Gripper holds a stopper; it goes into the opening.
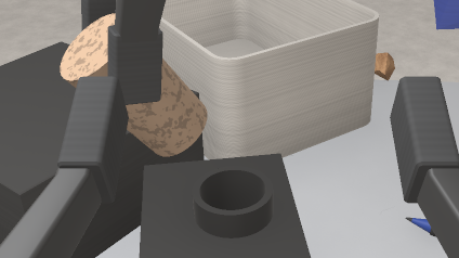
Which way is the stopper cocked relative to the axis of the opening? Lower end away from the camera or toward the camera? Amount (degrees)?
15 degrees away
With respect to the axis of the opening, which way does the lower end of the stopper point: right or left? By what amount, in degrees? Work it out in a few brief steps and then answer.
Lower end at (179, 127)
30 mm back along its center line: (124, 75)
If it were straight, that would be at (171, 50)
The difference has a component of 47.6 px left
At about 3.1 px/mm, that's 47.6 / 3.1 = 15.4 mm
Its tail end leans asin(15.4 / 30) = 31° that way, so its lower end points right
=> 31 degrees right
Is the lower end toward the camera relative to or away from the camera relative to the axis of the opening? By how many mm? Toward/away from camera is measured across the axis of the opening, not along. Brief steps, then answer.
Lower end at (179, 127), opening at (232, 189)
Gap along the axis ≈ 33.2 mm
Pushed straight in, it lands at (186, 202)
Its miss has a component of 9.3 px toward the camera
Scale that way ≈ 1.59 px/mm
Offset = 9.3 / 1.59 = 5.8 mm
=> 5.8 mm toward
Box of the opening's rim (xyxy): [199, 170, 265, 210]
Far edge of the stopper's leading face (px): (174, 106)
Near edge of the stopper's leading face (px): (183, 150)
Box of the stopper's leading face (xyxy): [151, 100, 207, 156]
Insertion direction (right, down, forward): [0.02, 0.86, 0.50]
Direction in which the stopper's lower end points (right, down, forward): [0.50, 0.57, 0.65]
